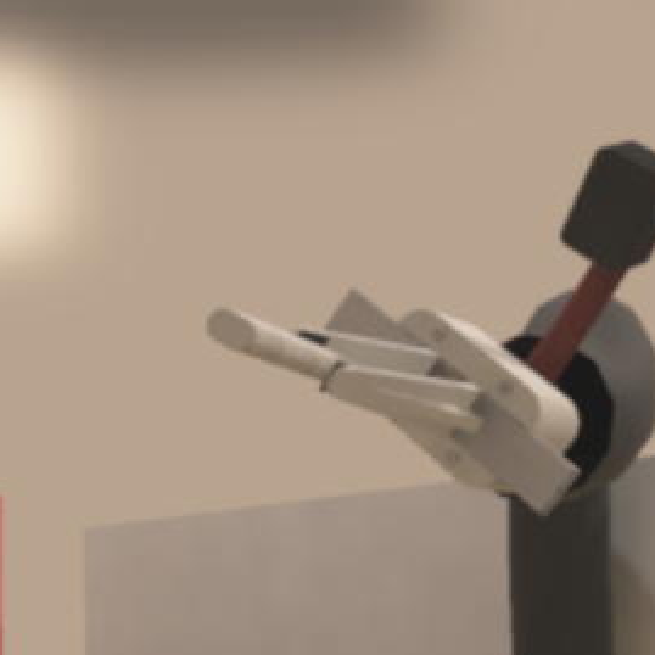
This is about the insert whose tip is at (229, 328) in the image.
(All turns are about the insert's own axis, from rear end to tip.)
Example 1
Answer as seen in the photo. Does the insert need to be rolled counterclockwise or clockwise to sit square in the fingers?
Clockwise

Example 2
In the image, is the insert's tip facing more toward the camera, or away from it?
Toward

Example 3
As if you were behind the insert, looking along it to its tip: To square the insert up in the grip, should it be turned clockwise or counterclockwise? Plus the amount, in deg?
Counterclockwise, 11°

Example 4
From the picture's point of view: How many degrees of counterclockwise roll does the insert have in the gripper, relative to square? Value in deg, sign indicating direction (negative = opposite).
11

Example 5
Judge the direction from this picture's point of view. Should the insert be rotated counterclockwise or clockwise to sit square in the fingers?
Clockwise
